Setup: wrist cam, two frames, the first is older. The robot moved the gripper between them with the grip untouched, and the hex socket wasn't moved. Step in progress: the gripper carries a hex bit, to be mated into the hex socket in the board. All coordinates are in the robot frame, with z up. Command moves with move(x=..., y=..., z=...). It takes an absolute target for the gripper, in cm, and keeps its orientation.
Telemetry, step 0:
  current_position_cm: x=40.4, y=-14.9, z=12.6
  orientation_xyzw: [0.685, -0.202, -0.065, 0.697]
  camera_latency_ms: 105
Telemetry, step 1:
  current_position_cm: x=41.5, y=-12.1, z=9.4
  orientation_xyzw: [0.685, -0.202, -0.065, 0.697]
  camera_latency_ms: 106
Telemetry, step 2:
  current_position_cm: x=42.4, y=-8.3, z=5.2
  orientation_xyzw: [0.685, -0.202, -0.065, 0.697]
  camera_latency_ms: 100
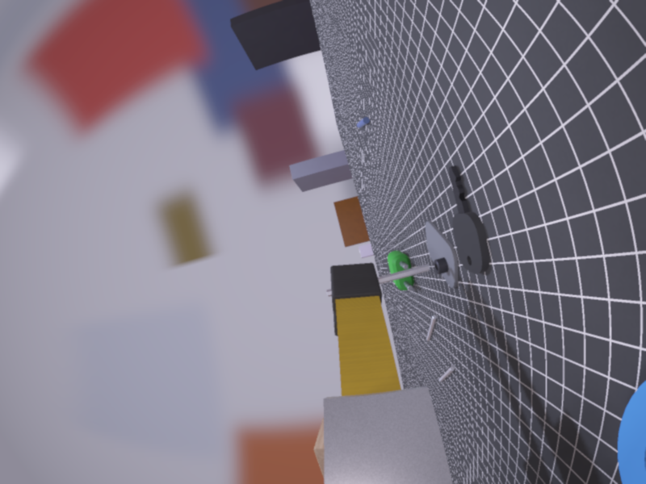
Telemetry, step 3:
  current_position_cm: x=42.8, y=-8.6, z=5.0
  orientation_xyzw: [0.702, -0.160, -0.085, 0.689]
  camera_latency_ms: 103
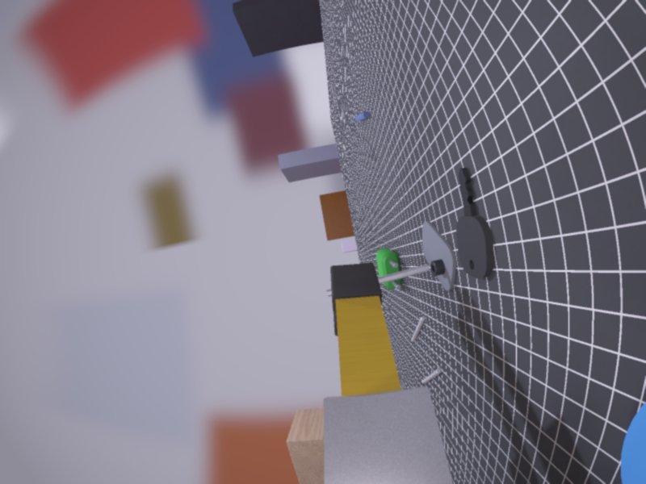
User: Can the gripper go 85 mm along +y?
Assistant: move(x=42.8, y=-0.1, z=5.0)

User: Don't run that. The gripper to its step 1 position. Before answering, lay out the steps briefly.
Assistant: Now at x=42.8, y=-8.6, z=5.0
Move by x=-1.3, y=-3.5, z=4.4
x: 42.8 - 1.3 = 41.5
y: -8.6 - 3.5 = -12.1
z: 5.0 + 4.4 = 9.4
=> move(x=41.5, y=-12.1, z=9.4)
